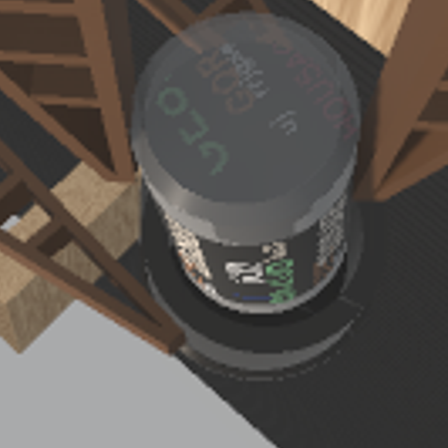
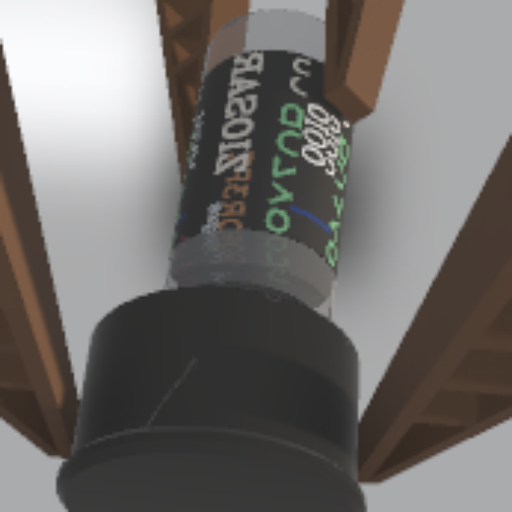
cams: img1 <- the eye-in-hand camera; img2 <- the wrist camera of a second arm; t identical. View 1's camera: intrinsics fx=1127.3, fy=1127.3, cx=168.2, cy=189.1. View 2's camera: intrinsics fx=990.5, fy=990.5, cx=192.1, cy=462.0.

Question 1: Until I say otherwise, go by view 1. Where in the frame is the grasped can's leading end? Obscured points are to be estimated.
(261, 232)
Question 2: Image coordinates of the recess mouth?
(265, 230)
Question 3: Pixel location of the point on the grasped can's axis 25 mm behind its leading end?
(253, 181)
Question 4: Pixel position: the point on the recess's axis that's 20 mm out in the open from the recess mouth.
(273, 197)
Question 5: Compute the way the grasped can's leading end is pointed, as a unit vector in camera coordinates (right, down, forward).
[0.12, 0.31, 0.94]
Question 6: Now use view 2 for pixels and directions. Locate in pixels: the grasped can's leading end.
(245, 319)
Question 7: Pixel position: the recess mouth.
(223, 364)
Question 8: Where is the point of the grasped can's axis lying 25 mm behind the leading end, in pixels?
(264, 185)
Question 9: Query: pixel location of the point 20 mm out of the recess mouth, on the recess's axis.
(233, 256)
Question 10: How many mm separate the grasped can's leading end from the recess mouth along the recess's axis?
9.3 mm
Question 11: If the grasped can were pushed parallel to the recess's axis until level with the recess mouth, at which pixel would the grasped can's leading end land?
(240, 370)
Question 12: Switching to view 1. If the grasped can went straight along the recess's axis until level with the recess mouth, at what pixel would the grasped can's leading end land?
(258, 245)
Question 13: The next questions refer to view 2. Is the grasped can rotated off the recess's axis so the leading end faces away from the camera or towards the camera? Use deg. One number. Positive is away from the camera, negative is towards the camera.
5
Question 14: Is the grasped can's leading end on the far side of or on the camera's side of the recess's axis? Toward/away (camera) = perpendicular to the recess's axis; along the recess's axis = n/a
Far side
